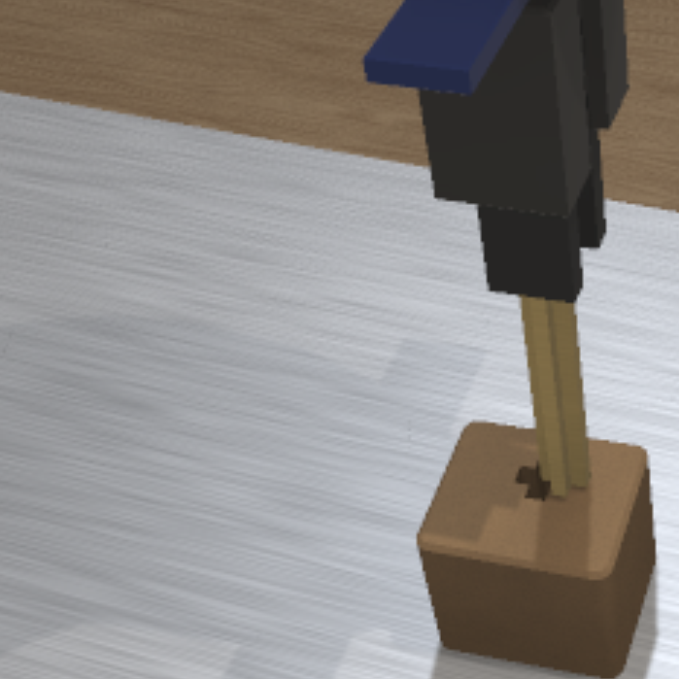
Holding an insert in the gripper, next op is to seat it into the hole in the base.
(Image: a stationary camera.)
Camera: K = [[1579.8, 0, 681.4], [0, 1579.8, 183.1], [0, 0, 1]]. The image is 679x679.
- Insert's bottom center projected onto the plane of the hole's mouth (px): (567, 482)
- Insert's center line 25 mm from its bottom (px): (559, 413)
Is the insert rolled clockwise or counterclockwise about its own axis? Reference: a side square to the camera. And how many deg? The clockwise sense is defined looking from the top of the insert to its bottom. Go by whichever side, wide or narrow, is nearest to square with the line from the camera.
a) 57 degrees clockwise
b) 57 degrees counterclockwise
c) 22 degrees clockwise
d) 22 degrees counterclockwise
c
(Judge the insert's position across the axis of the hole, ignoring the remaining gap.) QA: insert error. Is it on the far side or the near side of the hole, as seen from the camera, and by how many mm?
Near side, 3 mm
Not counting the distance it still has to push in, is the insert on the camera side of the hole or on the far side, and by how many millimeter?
On the camera side, 3 mm.
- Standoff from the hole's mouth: 2 mm
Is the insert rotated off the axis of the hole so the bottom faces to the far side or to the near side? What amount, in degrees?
2 degrees to the near side
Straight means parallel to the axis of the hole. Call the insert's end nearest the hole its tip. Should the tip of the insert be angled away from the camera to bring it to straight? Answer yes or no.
yes
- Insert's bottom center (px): (566, 477)
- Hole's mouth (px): (542, 478)
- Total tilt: 3 degrees
